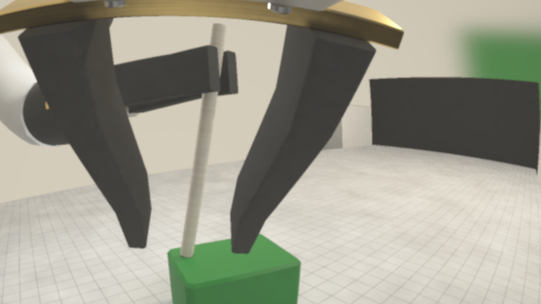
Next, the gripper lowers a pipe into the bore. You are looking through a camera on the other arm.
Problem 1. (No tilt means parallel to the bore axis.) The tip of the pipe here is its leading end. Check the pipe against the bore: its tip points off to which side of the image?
Left
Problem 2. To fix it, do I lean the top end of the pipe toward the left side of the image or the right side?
Left side
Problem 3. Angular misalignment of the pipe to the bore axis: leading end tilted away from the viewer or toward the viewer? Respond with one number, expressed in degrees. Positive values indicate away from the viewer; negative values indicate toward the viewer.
+5
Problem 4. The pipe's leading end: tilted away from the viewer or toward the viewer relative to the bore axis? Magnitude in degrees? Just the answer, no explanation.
5 deg away
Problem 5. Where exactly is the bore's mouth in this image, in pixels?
(187, 255)
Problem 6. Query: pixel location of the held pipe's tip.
(186, 254)
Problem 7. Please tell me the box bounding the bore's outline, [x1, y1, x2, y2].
[180, 252, 194, 258]
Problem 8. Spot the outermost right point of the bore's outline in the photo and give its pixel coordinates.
(194, 254)
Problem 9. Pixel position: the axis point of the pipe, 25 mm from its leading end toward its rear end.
(192, 215)
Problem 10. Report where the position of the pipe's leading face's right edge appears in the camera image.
(193, 254)
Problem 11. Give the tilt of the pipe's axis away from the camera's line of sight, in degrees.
62
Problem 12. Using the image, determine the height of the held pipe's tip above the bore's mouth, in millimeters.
1.5
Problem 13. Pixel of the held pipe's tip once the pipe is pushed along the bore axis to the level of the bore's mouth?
(186, 256)
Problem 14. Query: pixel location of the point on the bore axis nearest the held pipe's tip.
(187, 252)
